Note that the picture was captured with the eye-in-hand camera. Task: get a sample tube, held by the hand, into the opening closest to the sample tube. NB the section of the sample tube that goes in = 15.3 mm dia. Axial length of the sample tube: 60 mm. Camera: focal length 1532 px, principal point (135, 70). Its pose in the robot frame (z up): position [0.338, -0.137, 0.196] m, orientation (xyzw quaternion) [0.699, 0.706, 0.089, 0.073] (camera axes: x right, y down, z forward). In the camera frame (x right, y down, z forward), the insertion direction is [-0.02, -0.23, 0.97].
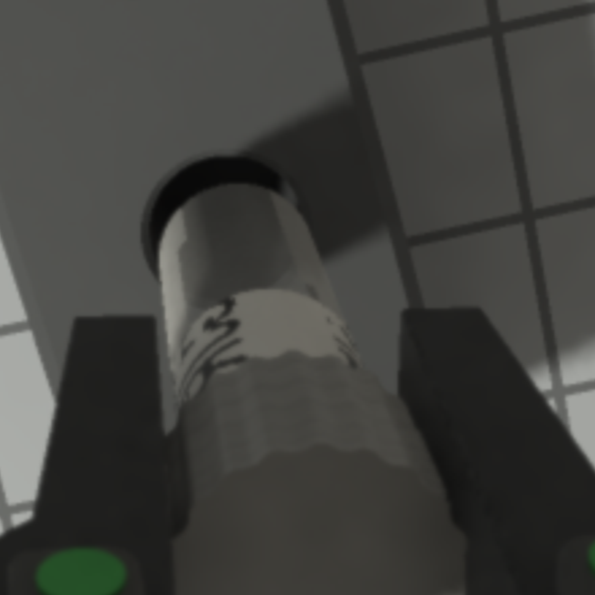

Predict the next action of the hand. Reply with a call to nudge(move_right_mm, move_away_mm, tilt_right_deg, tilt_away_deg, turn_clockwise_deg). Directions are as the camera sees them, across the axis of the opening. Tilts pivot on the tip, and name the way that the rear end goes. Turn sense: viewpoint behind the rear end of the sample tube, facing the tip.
nudge(-0.4, -0.1, 0, 0, 0)
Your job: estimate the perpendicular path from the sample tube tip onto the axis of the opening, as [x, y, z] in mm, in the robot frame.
[0.0, -0.4, 0.0]
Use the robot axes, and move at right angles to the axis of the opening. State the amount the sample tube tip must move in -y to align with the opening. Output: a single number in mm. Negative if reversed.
+0.4
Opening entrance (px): (226, 231)
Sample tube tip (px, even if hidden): (235, 253)
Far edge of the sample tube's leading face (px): (250, 316)
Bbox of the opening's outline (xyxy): [149, 157, 302, 303]
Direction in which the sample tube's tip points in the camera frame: [-0.02, -0.23, 0.97]
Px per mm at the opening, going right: 9.6
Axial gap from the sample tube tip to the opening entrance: 6.7 mm
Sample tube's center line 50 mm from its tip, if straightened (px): (298, 506)
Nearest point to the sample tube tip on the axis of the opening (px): (231, 253)
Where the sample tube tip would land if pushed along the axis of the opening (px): (230, 231)
